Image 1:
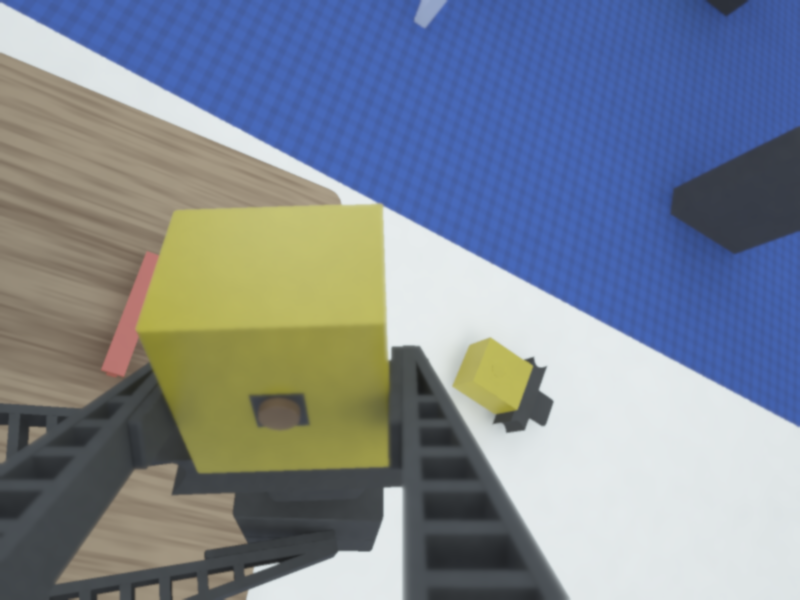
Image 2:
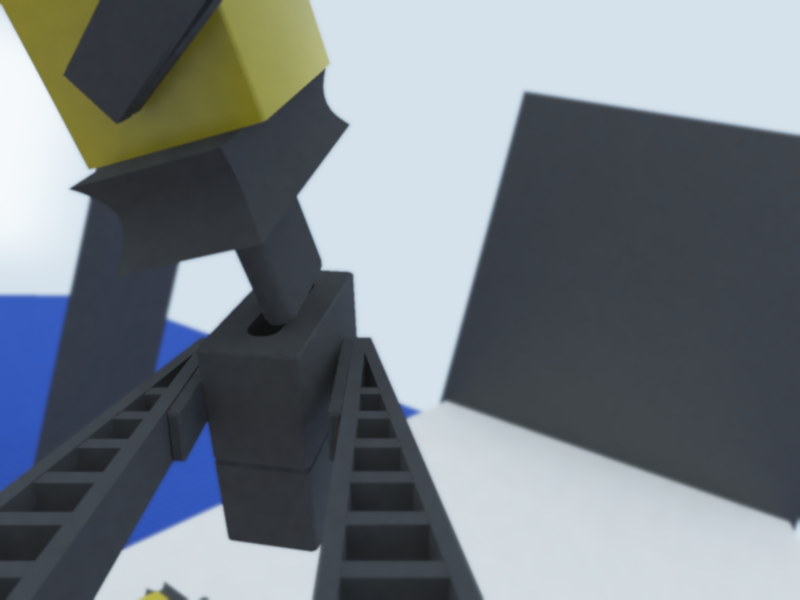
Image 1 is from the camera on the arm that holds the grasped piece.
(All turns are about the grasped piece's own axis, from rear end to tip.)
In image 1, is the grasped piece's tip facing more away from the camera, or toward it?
Away

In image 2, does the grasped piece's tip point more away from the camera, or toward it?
Away

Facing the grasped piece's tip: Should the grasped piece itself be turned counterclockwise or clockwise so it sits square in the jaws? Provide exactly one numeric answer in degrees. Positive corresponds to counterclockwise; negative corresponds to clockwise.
2.2
